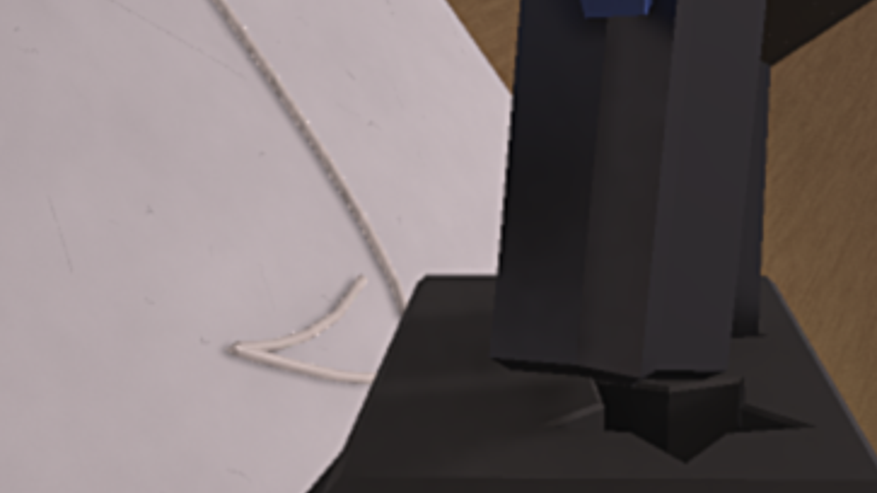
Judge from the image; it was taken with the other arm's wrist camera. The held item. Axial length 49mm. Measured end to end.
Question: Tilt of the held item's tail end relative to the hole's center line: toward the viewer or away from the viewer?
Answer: Away
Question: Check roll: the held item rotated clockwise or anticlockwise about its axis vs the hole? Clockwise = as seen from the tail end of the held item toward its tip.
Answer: Anticlockwise
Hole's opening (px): (674, 411)
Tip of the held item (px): (598, 371)
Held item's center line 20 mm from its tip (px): (617, 164)
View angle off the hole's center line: 70.6°
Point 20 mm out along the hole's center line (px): (679, 210)
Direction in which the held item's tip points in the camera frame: [-0.09, 0.99, 0.11]
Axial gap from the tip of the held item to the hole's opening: 4.1 mm
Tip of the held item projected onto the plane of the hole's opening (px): (597, 410)
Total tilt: 11.9°
